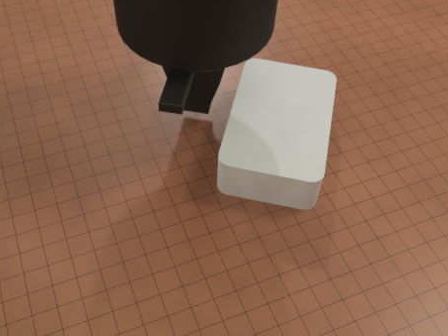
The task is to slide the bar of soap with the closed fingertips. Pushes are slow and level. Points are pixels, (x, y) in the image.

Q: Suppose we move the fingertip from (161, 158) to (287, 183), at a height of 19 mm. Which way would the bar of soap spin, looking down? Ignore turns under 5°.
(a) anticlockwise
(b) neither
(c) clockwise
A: a
